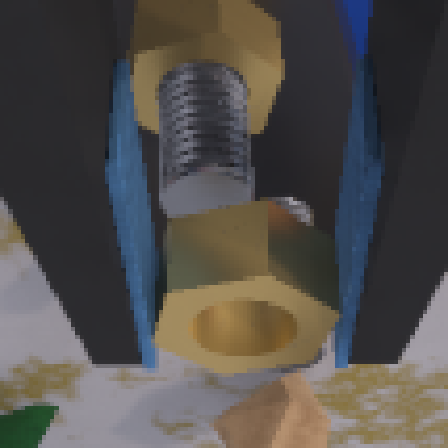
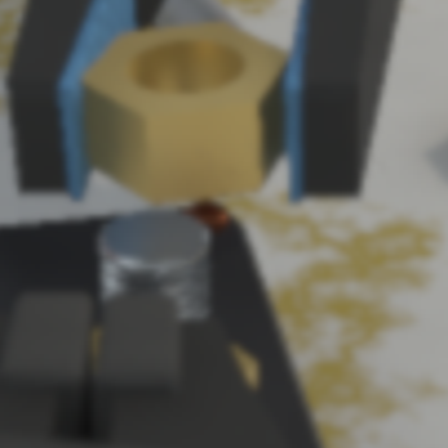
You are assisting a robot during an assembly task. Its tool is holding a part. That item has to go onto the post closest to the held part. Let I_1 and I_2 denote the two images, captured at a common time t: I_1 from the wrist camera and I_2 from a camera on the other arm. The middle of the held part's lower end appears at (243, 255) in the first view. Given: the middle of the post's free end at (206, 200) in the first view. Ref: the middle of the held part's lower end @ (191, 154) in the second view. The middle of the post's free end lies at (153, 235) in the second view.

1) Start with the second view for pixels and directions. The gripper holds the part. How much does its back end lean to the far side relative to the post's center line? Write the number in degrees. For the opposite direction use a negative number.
1
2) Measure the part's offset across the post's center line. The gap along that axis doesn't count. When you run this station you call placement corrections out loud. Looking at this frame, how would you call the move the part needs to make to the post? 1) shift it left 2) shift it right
1
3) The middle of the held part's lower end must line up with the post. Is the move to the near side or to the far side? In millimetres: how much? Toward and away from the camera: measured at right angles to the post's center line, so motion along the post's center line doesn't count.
Near side, 0.7 mm
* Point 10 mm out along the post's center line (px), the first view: (209, 267)
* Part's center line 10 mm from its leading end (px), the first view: (243, 328)
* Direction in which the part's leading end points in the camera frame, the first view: [0.01, -0.86, 0.51]
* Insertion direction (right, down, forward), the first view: [-0.04, -0.86, 0.51]
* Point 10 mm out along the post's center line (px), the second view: (151, 153)
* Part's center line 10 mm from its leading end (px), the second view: (186, 68)
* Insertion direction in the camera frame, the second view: [0.02, 0.89, 0.46]
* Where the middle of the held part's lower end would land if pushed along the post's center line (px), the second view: (192, 231)
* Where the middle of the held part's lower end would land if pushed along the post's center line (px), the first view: (239, 192)
